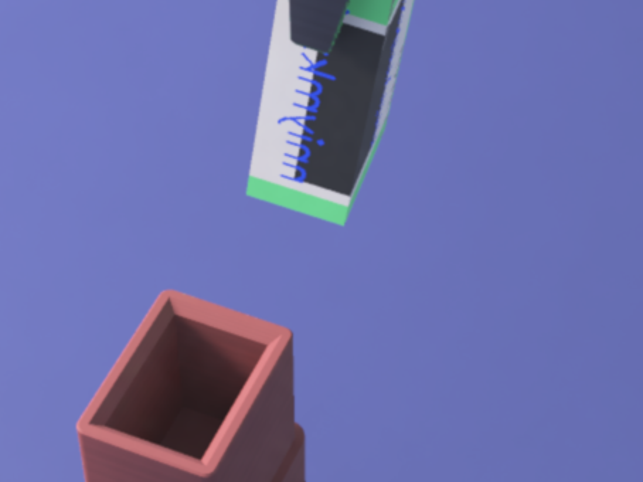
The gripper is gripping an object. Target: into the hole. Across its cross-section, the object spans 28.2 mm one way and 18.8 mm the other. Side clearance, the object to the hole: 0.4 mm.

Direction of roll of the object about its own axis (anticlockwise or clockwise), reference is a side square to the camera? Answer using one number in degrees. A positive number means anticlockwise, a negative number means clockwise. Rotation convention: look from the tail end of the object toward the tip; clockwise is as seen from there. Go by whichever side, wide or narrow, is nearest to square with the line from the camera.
-9.4

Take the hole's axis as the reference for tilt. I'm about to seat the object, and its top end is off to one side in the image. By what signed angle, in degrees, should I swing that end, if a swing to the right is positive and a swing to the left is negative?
-8.2°

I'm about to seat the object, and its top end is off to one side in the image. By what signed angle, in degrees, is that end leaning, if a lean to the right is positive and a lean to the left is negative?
8.2°

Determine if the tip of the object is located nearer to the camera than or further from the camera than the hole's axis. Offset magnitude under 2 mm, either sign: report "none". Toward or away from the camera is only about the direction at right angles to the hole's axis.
Further

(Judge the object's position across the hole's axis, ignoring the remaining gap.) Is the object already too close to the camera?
No

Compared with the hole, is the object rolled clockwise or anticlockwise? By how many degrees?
Anticlockwise, 6.3 degrees
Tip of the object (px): [317, 161]
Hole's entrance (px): [187, 378]
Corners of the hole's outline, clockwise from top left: [174, 307], [268, 338], [200, 454], [102, 419]
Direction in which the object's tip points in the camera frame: [-0.16, 0.68, 0.72]

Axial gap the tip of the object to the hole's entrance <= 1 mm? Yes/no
No
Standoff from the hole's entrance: 22 mm
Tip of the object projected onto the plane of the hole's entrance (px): [317, 239]
